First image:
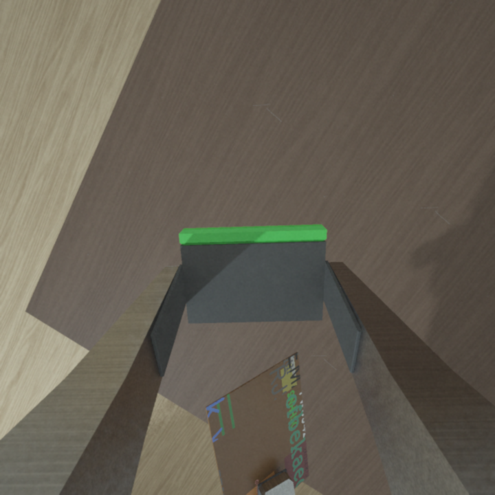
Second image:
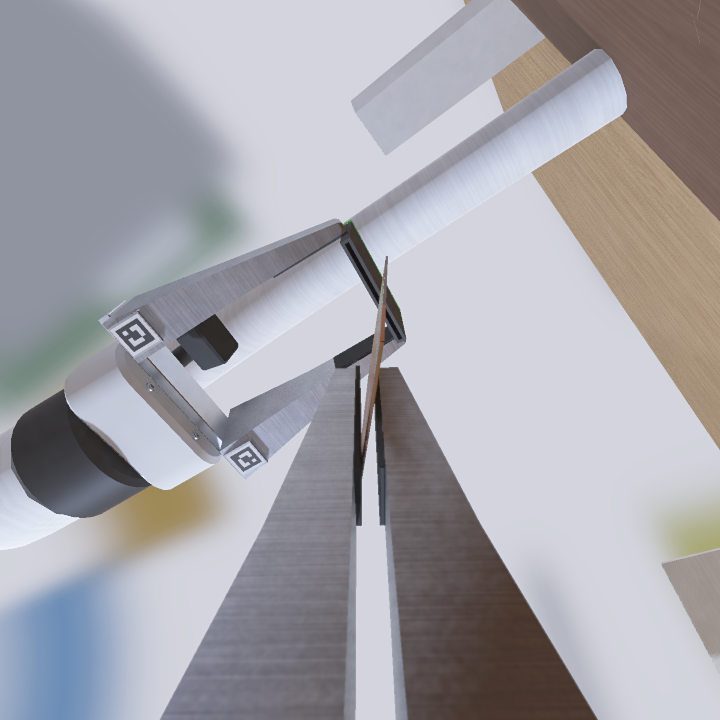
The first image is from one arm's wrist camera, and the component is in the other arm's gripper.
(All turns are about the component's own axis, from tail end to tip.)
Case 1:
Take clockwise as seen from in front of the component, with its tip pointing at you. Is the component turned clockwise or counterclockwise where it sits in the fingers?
counterclockwise
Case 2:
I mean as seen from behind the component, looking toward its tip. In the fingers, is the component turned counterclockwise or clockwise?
clockwise
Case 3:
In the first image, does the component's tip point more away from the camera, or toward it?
toward
